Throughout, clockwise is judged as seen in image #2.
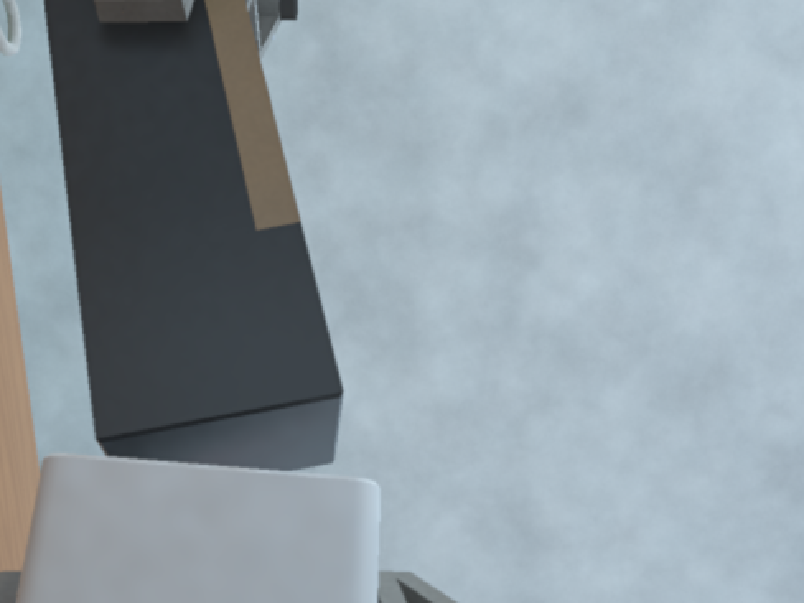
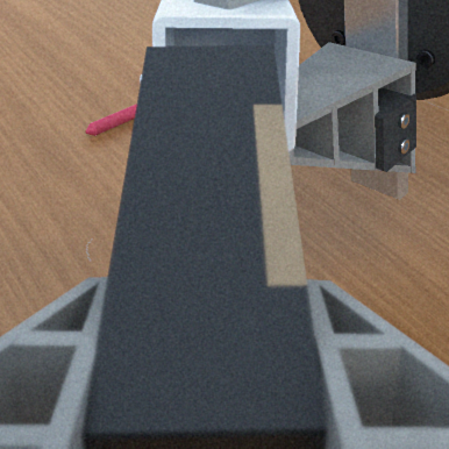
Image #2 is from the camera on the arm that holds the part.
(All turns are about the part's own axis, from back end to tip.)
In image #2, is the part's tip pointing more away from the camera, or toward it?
Away
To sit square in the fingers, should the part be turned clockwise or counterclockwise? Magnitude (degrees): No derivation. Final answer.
2° clockwise
